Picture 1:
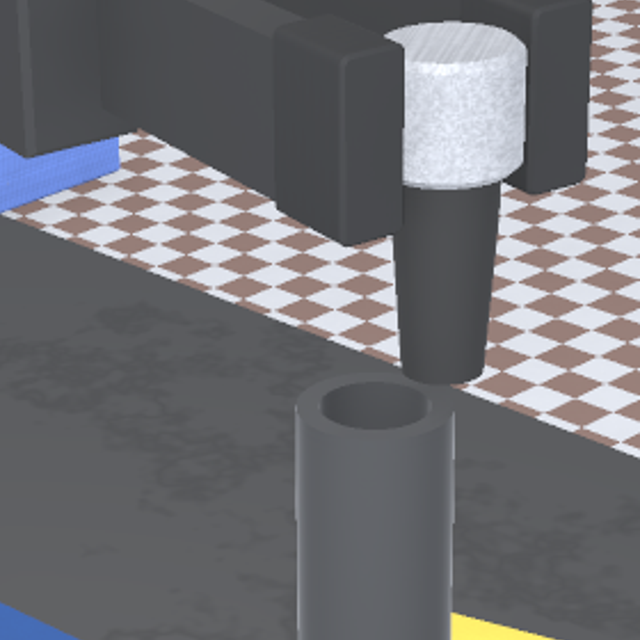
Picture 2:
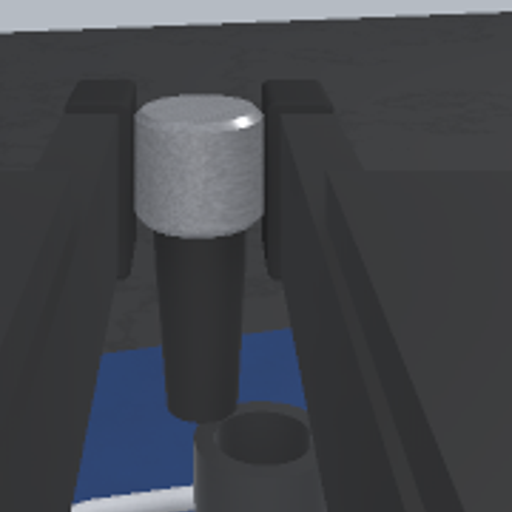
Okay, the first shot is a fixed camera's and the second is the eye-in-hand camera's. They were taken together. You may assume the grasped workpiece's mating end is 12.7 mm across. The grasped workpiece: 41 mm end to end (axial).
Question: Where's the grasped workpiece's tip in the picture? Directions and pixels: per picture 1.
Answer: (442, 368)
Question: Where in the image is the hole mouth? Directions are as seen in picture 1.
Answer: (374, 405)
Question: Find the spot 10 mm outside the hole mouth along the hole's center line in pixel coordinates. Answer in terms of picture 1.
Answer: (375, 330)
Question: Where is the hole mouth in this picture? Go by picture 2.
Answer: (263, 437)
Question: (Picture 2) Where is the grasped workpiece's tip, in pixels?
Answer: (202, 404)
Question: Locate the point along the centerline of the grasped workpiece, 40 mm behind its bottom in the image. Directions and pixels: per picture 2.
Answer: (198, 117)
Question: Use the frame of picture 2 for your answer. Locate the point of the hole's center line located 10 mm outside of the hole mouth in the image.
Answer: (263, 364)
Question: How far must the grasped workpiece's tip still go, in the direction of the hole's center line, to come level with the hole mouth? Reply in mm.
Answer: 3.5 mm
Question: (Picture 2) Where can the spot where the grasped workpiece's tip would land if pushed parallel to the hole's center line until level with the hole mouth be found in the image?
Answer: (202, 429)
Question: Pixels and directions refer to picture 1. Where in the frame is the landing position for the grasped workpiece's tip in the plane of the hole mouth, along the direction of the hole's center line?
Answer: (441, 394)
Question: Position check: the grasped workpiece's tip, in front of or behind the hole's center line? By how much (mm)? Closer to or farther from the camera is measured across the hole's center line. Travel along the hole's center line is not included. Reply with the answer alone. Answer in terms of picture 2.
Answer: Behind, 1.9 mm
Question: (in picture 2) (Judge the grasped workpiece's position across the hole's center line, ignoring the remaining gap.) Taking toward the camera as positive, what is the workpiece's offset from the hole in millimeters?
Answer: -1.9 mm
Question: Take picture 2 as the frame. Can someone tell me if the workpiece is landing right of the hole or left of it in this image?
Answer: It's landing left of it.
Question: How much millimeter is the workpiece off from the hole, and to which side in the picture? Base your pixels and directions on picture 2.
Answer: 8.4 mm to the left
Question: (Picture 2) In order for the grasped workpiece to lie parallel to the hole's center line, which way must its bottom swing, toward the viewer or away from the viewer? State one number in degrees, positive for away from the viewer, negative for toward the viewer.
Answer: 0
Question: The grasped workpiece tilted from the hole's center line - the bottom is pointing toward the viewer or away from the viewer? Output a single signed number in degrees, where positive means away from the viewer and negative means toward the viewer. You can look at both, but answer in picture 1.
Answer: -1
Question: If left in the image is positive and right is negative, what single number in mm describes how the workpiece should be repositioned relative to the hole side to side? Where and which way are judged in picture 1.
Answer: +8.0 mm
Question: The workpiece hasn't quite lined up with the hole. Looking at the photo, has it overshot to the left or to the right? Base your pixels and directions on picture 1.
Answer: It has overshot to the right.
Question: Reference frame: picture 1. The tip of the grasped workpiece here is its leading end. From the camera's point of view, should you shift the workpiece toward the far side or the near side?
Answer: The near side
